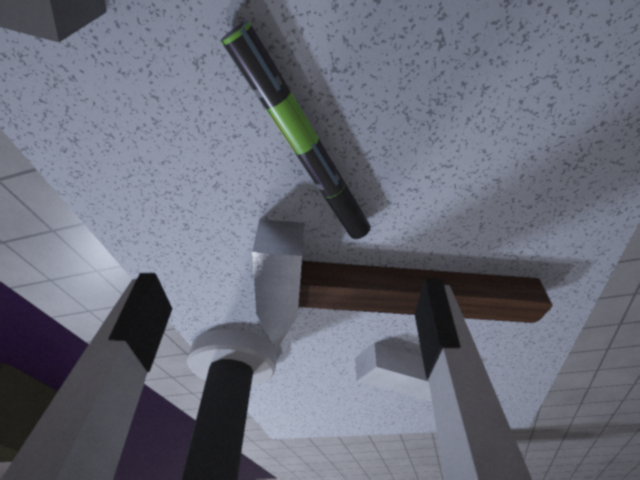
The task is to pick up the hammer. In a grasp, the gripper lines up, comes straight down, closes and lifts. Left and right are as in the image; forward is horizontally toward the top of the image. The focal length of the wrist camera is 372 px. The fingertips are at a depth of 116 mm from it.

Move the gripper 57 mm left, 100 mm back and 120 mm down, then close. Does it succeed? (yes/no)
no

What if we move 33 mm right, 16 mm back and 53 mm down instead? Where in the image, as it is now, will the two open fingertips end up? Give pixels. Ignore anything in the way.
(287, 219) and (467, 222)

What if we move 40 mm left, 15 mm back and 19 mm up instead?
(33, 368) and (289, 374)

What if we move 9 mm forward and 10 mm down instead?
(165, 247) and (418, 252)

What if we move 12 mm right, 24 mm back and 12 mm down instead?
(226, 304) and (434, 309)

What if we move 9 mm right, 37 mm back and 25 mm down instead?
(229, 298) and (413, 302)

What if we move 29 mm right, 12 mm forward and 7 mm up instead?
(249, 288) and (538, 294)

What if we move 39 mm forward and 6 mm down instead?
(127, 177) and (444, 183)

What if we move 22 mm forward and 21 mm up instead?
(108, 307) and (452, 315)
